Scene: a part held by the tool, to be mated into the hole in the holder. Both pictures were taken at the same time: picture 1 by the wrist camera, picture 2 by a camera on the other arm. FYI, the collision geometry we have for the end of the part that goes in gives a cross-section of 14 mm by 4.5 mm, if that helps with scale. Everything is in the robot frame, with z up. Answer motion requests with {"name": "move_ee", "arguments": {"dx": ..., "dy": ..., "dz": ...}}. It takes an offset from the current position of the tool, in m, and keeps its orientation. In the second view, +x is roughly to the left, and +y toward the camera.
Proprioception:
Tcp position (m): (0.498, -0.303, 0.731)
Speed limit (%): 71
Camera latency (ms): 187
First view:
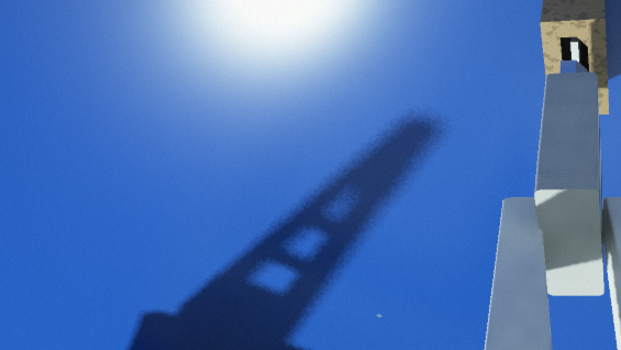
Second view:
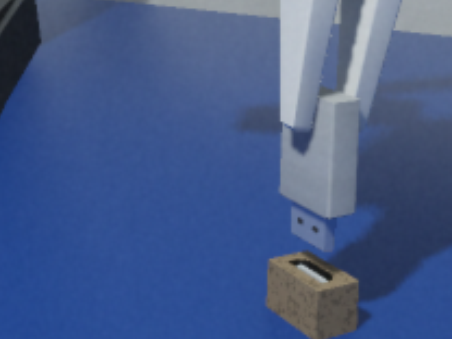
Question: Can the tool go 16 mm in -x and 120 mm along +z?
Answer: {"name": "move_ee", "arguments": {"dx": -0.016, "dy": 0.000, "dz": 0.120}}
